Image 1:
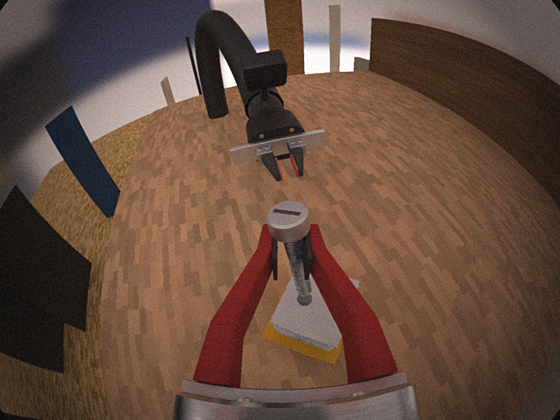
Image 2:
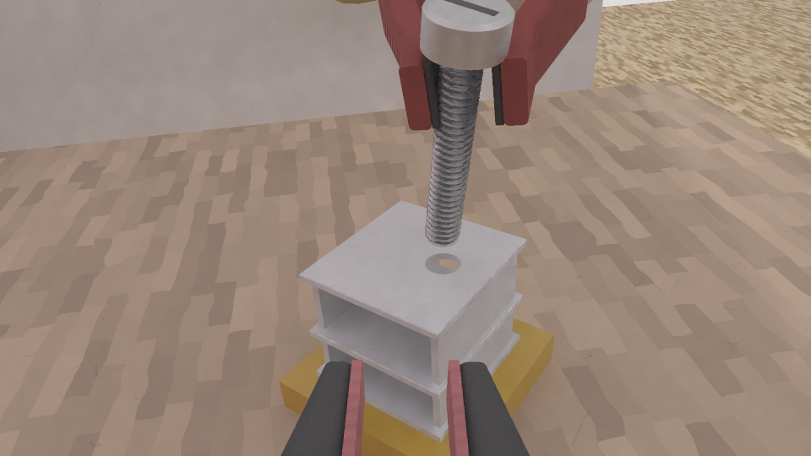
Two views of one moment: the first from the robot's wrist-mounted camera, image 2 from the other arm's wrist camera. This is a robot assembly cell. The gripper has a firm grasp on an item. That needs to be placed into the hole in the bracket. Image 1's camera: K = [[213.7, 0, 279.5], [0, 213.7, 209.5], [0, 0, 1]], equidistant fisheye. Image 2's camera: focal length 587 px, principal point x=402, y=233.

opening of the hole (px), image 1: x=304, y=298
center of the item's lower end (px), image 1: x=304, y=290
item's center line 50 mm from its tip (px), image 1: x=295, y=249
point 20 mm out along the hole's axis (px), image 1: x=305, y=291
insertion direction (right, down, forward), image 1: [0.08, 0.66, 0.75]
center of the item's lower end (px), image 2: x=442, y=235
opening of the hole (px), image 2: x=443, y=263
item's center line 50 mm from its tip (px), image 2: x=456, y=110
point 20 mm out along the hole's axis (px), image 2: x=442, y=215
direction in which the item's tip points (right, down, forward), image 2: [-0.03, 0.71, 0.71]
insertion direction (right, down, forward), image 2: [0.05, 0.84, 0.54]
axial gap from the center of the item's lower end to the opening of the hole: 13.8 mm
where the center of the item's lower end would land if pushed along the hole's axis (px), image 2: x=442, y=268
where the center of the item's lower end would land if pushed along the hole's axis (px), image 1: x=304, y=295
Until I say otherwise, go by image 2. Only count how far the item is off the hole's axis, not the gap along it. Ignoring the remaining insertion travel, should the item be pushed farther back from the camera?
Yes.
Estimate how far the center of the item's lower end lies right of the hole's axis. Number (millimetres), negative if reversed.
-0.2
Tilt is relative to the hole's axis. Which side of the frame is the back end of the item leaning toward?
Right
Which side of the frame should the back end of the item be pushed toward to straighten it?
Left
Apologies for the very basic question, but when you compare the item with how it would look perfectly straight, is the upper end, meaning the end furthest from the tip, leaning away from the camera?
No
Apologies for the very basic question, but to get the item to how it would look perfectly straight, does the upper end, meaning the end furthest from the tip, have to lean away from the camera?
Yes
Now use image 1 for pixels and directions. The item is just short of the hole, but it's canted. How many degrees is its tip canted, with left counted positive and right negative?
-9°
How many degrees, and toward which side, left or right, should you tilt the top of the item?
9 degrees, right
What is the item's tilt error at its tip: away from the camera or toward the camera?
The tip is off by 10° toward the camera.
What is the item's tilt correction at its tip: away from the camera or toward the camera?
The tip needs 10° away from the camera.
